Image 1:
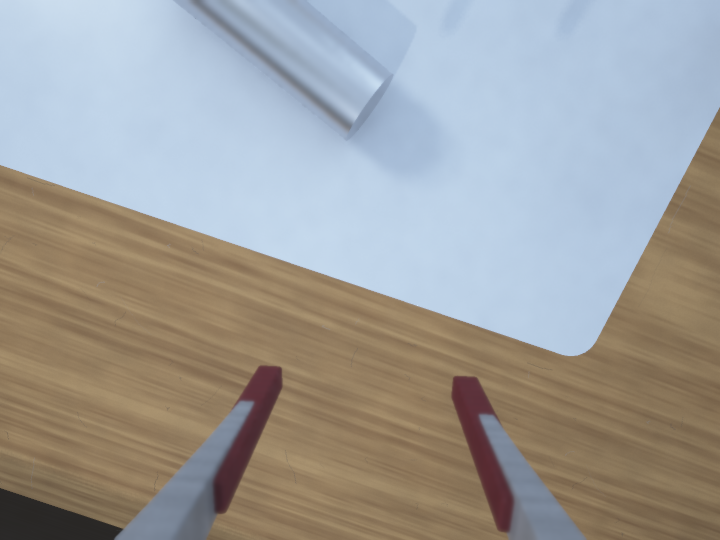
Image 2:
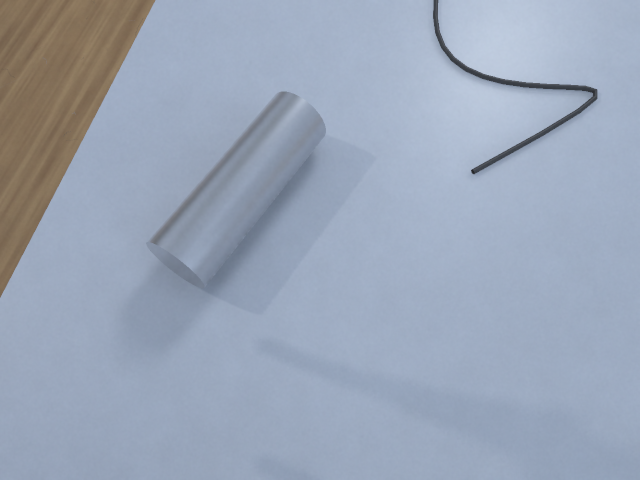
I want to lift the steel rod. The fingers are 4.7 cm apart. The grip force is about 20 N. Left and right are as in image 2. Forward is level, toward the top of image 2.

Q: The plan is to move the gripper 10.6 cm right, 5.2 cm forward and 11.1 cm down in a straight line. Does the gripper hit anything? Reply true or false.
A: true
